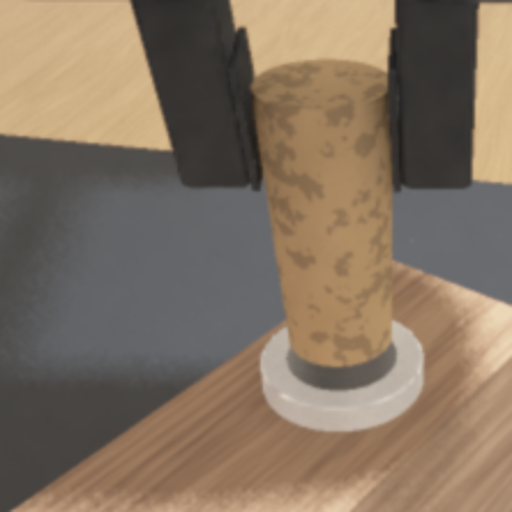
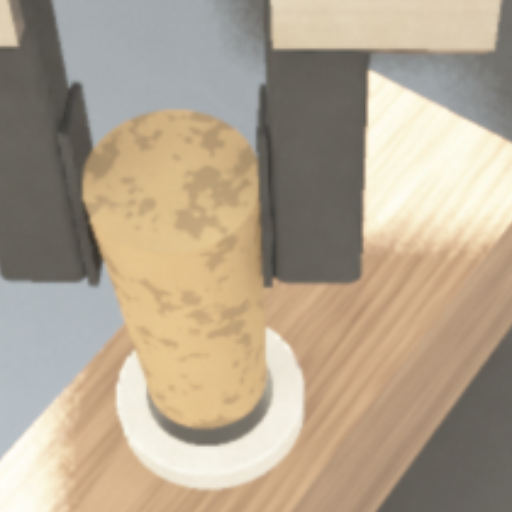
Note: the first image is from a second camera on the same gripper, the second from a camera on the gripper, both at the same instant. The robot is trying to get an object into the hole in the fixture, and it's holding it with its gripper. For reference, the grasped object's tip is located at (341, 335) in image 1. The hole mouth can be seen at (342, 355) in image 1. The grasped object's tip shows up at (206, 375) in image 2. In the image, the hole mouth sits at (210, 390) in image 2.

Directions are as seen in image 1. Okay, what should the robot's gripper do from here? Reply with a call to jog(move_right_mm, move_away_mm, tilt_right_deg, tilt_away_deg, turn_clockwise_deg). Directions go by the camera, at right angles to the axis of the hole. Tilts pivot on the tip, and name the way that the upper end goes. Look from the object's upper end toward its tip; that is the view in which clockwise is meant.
jog(0.0, 0.0, 1, -1, 0)
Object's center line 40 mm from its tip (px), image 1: (322, 93)
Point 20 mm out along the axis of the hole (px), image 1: (335, 250)
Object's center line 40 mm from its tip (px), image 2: (173, 188)
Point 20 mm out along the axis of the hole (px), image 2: (194, 310)
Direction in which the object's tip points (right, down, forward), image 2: [-0.01, 0.39, 0.92]
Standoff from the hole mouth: 0.004 m
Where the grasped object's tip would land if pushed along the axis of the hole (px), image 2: (209, 390)
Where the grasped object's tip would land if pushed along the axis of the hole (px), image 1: (342, 355)
